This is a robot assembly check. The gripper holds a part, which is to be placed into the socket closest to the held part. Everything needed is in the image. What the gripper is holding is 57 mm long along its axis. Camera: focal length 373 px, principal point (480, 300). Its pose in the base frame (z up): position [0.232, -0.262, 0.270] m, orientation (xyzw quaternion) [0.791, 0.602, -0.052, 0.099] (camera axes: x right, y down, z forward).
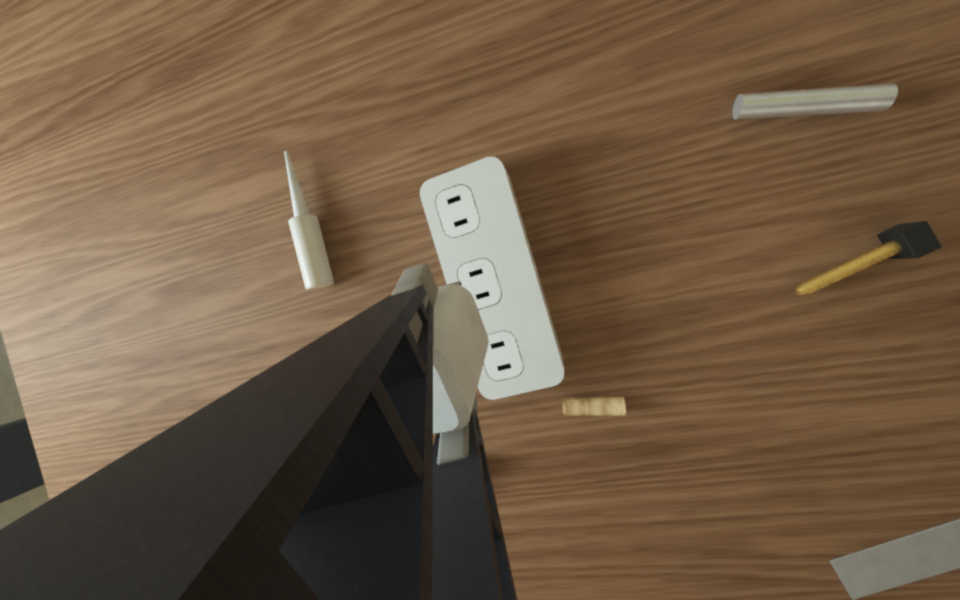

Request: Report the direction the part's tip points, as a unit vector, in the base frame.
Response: [-0.35, 0.07, -0.93]
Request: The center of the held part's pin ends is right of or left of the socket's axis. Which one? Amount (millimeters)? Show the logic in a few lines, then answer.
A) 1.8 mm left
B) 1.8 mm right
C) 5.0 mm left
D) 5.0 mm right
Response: Tip at (459, 298), socket at (479, 284)
Gap along the axis ≈ 60.9 mm
Pushed straight in, it lands at (488, 288)
Its miss has a component of 9.0 px right
Scale that way ≈ 1.81 px/mm
Offset = 9.0 / 1.81 = 5.0 mm
Answer: D
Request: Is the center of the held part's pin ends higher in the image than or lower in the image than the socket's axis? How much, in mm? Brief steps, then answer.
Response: Tip at (459, 298), socket at (479, 284)
Gap along the axis ≈ 60.9 mm
Pushed straight in, it lands at (488, 288)
Its miss has a component of 4.5 px down in the image
Scale that way ≈ 1.85 px/mm
Offset = 4.5 / 1.85 = 2.4 mm
Answer: Lower, 2.4 mm
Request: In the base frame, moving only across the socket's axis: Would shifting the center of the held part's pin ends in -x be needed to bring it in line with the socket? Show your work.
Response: Move right ≈ -5.0 mm, along [0.28, 0.96, 0.00]
Move down in the image ≈ -2.4 mm, along [0.96, -0.28, 0.00]
x: -5.0 × 0.28 + -2.4 × 0.96 = -3.7 mm
Answer: Yes
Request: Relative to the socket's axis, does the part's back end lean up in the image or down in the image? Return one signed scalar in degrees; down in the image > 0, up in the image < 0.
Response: 21
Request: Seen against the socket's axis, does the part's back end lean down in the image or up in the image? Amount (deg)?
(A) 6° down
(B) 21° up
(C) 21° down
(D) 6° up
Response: C
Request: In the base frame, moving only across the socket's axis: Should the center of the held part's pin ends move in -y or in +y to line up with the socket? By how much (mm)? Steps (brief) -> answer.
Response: Move right ≈ -5.0 mm, along [0.28, 0.96, 0.00]
Move down in the image ≈ -2.4 mm, along [0.96, -0.28, 0.00]
y: -5.0 × 0.96 + -2.4 × -0.28 = -4.1 mm
Answer: -y, 4.1 mm
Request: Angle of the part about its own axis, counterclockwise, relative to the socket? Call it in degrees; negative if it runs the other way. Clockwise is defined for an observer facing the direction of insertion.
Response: -3
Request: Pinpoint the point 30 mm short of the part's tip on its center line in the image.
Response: (439, 341)
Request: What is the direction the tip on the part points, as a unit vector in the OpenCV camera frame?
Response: [0.16, -0.44, 0.88]
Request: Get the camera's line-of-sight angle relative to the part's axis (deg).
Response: 29°
